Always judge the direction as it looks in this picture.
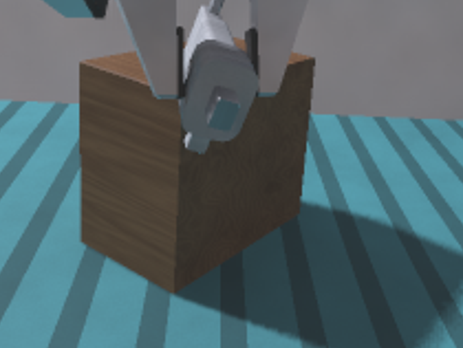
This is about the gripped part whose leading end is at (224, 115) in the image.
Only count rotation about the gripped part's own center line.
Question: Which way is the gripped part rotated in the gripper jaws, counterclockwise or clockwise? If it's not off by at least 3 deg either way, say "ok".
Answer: Clockwise
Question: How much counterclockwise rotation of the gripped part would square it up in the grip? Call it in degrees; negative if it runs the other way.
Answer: 17
